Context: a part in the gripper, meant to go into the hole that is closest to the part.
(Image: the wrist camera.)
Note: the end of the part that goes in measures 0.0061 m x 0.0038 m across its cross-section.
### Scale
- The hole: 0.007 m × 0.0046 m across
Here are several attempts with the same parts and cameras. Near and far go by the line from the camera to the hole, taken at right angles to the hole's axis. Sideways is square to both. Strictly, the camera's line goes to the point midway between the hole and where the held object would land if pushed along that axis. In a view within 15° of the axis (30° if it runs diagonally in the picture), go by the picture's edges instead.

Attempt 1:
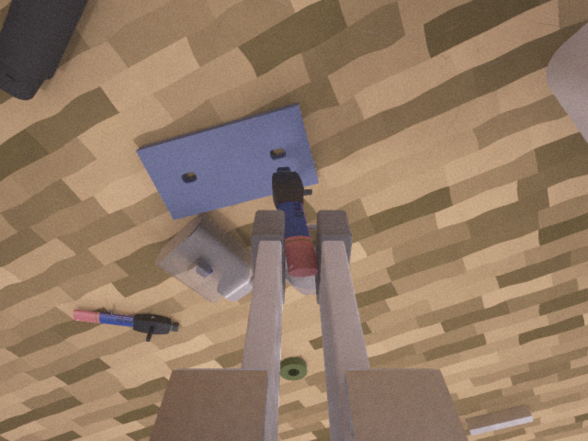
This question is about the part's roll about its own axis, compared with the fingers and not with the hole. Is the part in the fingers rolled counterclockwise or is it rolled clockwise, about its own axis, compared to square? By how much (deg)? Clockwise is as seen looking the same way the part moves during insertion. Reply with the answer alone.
0 deg
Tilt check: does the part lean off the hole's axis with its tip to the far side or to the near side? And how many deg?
near side, 3 deg
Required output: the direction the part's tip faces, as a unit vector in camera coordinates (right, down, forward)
[-0.12, -0.59, 0.80]

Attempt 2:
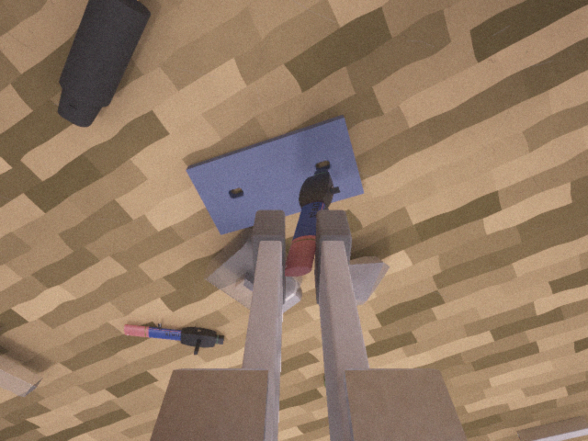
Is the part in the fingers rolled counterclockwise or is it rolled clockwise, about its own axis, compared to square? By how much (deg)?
counterclockwise, 22 deg
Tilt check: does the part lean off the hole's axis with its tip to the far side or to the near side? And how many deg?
near side, 2 deg
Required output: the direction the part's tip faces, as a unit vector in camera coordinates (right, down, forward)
[0.18, -0.57, 0.80]

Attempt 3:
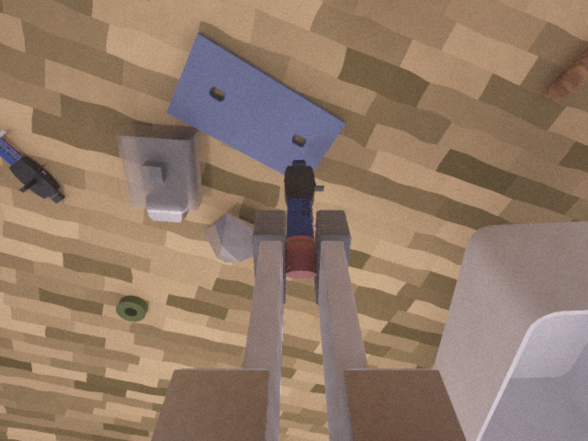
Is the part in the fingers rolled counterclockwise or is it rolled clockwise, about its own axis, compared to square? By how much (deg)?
0 deg
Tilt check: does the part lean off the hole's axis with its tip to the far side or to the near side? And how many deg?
near side, 7 deg
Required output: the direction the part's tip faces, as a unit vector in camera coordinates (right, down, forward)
[0.00, -0.65, 0.76]

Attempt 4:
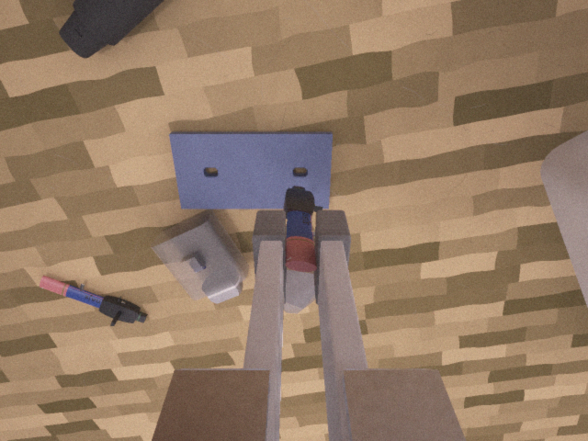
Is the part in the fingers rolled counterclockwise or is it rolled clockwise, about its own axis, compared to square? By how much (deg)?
clockwise, 9 deg
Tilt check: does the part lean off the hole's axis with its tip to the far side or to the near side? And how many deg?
far side, 2 deg
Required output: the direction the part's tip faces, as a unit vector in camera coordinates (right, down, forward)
[0.00, -0.43, 0.90]

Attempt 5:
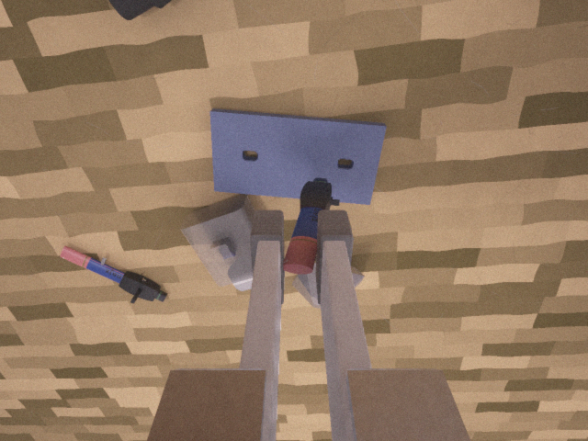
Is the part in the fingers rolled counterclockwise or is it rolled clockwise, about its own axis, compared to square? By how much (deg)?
0 deg
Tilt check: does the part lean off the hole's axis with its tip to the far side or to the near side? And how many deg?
far side, 2 deg
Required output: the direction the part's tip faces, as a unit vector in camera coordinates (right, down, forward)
[0.17, -0.50, 0.85]

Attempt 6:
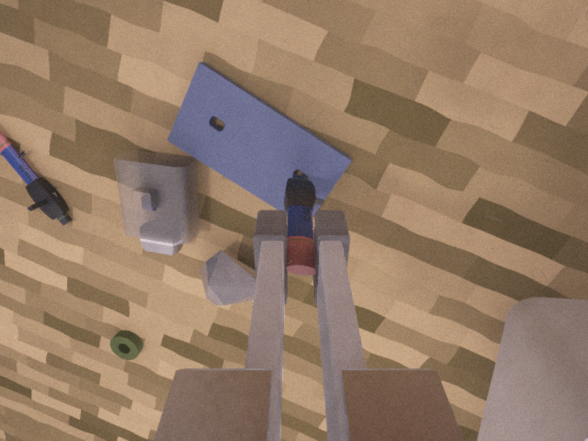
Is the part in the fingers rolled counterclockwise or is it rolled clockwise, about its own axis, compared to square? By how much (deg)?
clockwise, 9 deg
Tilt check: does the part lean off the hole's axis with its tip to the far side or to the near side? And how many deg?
near side, 2 deg
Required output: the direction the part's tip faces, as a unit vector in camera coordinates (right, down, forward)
[0.00, -0.53, 0.85]
